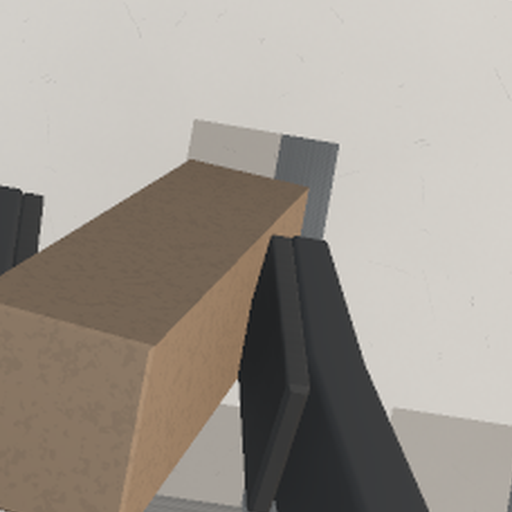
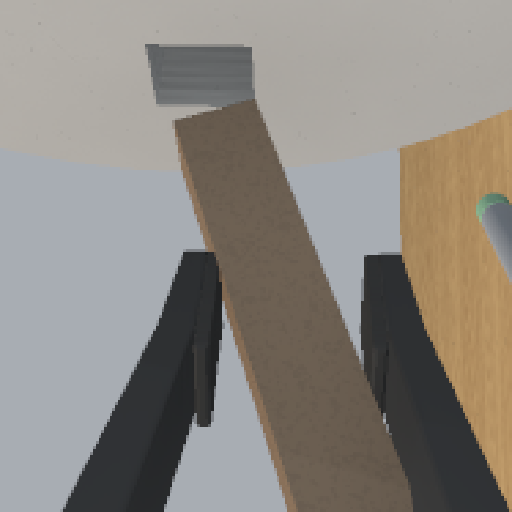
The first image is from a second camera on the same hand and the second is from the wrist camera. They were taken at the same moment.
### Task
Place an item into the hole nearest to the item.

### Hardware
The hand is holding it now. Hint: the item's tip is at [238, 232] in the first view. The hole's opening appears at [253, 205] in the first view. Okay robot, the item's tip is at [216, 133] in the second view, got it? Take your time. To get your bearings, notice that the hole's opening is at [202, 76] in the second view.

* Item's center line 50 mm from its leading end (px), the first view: [135, 330]
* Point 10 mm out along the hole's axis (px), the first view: [265, 221]
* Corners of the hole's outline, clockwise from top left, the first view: [194, 118], [339, 143], [313, 292], [167, 268]
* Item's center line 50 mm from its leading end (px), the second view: [300, 368]
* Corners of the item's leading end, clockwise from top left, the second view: [172, 119], [254, 97], [257, 145], [180, 167]
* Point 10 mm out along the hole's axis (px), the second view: [198, 116]
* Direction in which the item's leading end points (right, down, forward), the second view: [-0.34, -0.71, 0.62]
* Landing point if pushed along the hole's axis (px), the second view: [221, 73]
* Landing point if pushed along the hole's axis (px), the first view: [223, 209]

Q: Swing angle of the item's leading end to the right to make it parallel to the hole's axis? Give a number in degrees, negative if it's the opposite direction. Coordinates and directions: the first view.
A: -20

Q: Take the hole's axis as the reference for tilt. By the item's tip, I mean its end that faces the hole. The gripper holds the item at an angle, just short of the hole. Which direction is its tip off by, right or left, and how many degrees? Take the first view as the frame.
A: Right, 20 degrees

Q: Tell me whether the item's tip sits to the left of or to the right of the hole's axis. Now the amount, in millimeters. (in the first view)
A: Left, 4 mm

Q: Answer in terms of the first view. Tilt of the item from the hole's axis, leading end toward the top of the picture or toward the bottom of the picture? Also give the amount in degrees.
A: Down, 1°

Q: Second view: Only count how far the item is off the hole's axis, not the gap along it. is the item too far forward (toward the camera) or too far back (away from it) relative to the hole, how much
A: too far forward, 2 mm
